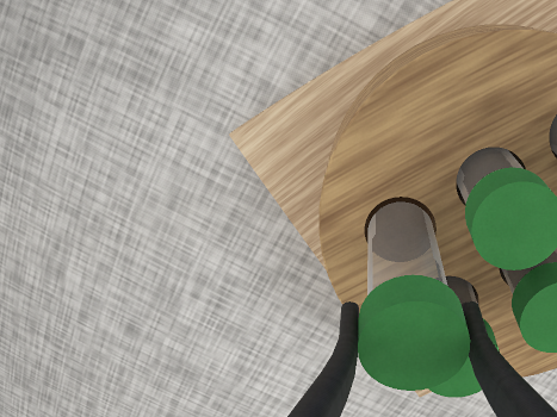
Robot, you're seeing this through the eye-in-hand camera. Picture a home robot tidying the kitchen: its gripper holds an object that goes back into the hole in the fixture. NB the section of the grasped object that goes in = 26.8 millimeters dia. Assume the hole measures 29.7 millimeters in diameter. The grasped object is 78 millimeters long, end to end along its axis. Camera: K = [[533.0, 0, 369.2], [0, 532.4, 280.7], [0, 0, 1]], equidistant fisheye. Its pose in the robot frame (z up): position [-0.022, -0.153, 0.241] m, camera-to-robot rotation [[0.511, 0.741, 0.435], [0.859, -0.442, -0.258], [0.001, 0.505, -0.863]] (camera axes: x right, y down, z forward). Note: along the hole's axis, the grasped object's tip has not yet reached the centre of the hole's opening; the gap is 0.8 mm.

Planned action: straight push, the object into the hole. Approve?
Yes. It's lined up and straight, so guide it straight in.

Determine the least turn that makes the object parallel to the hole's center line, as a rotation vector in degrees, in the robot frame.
[0, 0, 0]

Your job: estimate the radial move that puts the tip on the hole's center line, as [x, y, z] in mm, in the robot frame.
[0.0, 0.0, 0.0]

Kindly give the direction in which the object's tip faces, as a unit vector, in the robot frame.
[0.00, 0.00, -1.00]

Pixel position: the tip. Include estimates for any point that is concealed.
(400, 231)

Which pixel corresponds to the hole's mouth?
(400, 230)

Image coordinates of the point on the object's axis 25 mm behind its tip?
(404, 260)

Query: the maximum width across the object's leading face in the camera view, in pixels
59

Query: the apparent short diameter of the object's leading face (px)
53

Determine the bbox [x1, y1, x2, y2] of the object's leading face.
[371, 204, 429, 256]

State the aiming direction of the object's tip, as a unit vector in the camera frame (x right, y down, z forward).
[0.00, -0.51, 0.86]

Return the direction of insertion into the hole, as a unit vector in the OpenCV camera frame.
[0.00, -0.51, 0.86]

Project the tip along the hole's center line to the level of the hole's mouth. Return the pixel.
(400, 230)

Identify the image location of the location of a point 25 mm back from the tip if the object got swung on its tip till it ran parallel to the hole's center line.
(404, 259)
